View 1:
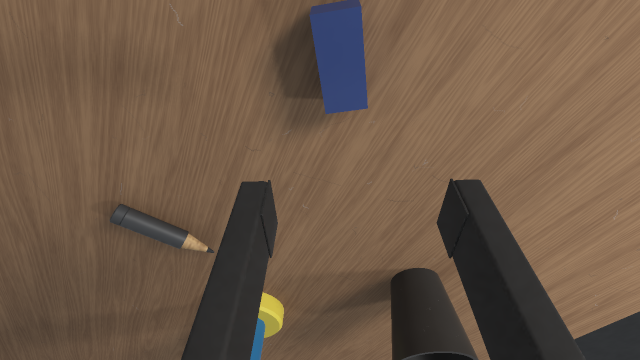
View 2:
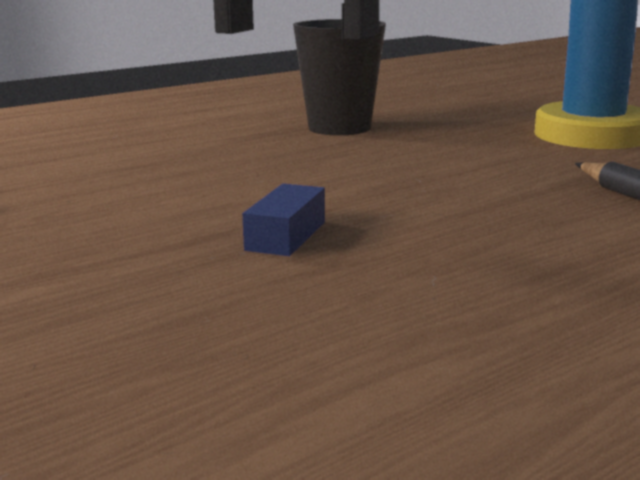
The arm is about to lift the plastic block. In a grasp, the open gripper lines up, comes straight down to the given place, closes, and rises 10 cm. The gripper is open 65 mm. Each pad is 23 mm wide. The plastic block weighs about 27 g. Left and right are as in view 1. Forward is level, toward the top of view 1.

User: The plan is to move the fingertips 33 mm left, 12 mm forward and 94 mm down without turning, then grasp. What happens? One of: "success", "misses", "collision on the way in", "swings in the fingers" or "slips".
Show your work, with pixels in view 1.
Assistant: Open fingertips: [239, 78] and [347, 75]
Their height above the table: 11 mm
Way in: a finger hits the plastic block at [350, 61].
Answer: collision on the way in

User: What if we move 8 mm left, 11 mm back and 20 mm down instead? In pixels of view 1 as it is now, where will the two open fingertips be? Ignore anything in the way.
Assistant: [264, 190] and [405, 190]

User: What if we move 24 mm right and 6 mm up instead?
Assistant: [336, 215] and [513, 214]

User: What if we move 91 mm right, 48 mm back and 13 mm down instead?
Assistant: [461, 254] and [590, 254]

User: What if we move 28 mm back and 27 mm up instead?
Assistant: [271, 303] and [443, 305]
